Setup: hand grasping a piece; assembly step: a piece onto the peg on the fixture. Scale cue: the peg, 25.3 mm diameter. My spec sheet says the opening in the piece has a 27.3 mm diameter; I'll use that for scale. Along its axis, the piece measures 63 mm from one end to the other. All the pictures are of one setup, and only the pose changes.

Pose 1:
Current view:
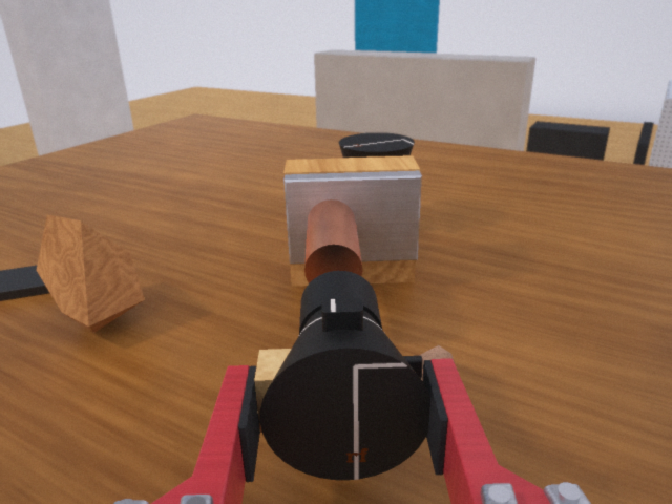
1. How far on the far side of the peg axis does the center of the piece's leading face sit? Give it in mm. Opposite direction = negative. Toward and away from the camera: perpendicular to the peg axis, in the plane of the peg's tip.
2
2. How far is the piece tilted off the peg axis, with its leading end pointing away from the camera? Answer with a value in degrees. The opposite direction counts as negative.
0
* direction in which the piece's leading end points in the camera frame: [-0.03, -0.44, 0.90]

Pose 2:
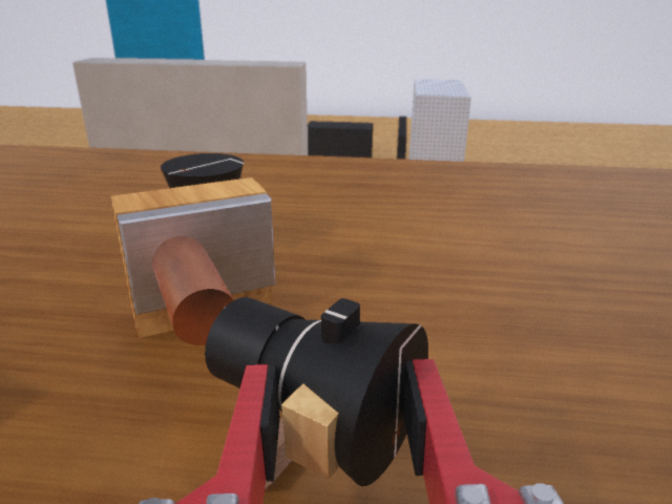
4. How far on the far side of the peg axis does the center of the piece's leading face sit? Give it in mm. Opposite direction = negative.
-2
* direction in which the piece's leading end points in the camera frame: [-0.84, -0.24, 0.49]

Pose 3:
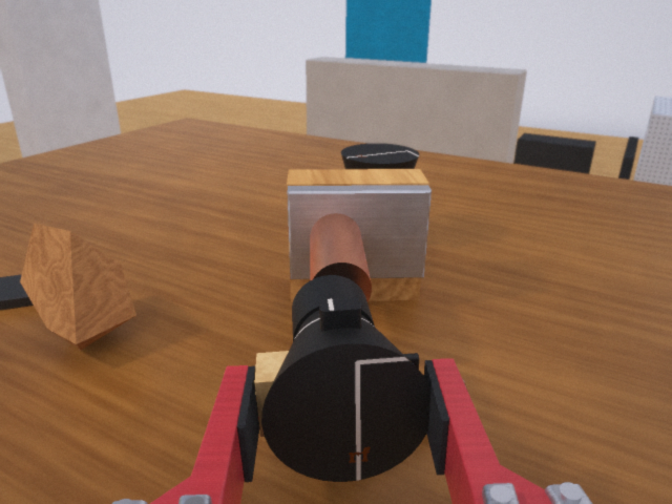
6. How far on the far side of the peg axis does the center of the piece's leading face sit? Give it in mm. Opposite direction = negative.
3
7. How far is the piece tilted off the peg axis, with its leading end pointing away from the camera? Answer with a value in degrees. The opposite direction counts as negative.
2
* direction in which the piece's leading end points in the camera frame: [-0.10, -0.40, 0.91]

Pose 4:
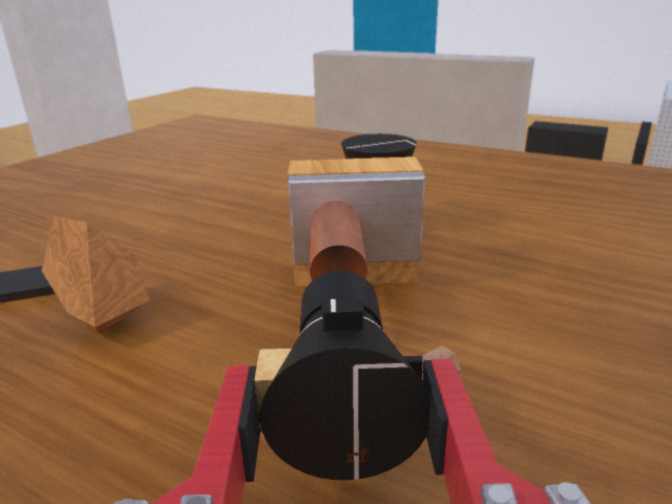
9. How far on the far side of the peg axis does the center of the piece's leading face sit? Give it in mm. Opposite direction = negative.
0
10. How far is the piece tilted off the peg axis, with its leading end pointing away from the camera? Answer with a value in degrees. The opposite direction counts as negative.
0
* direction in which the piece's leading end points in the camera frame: [-0.03, -0.44, 0.90]

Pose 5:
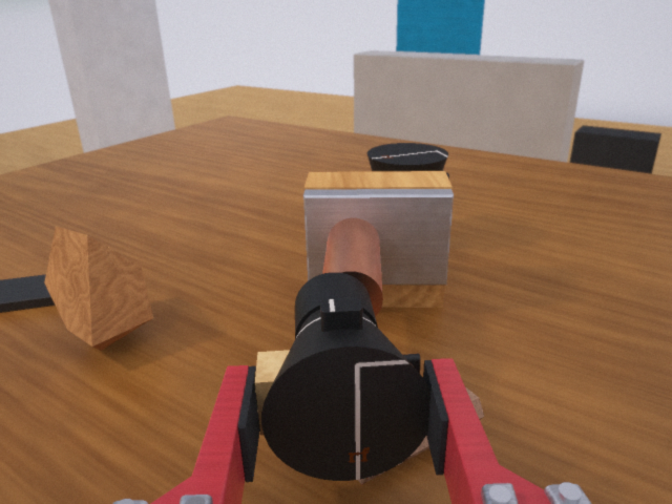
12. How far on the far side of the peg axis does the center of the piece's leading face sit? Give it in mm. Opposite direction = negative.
2
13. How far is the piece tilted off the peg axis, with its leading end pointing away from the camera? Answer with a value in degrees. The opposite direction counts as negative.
1
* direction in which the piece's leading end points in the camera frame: [-0.08, -0.42, 0.90]

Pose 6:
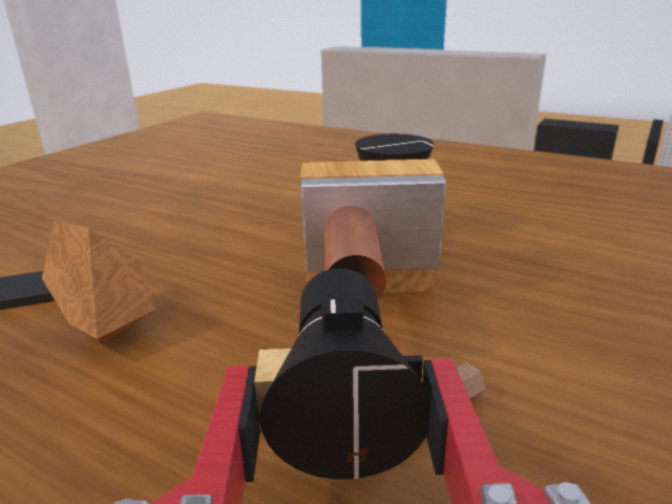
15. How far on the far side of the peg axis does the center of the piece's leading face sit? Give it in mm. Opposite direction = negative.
1
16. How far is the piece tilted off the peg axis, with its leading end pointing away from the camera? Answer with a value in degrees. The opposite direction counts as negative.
-1
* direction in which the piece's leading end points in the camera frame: [-0.03, -0.46, 0.89]

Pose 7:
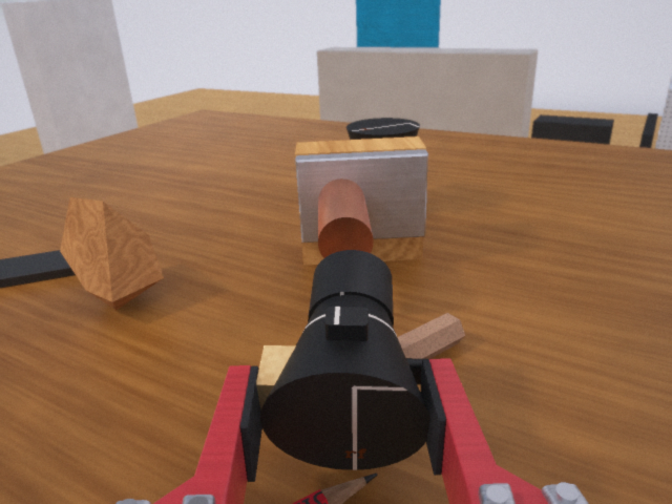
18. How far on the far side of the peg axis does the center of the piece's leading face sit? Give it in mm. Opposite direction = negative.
-4
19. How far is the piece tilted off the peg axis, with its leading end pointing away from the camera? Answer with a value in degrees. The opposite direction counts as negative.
-13
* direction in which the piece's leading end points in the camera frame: [0.06, -0.64, 0.77]

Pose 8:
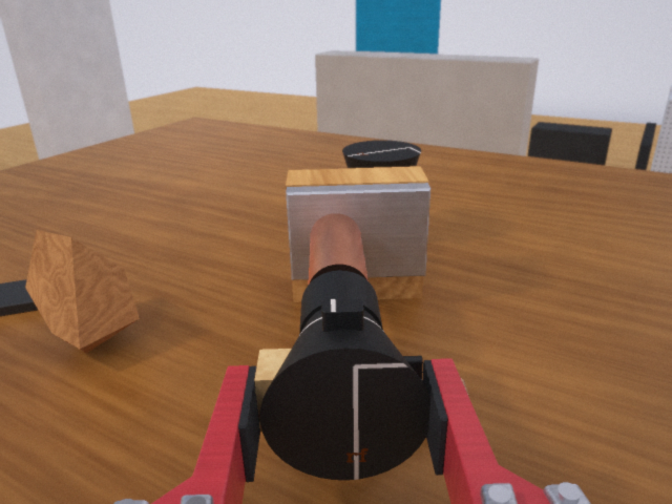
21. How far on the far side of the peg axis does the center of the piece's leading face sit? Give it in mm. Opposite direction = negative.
0
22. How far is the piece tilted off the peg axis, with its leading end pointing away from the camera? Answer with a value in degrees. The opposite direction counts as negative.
0
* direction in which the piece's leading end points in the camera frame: [-0.03, -0.44, 0.90]
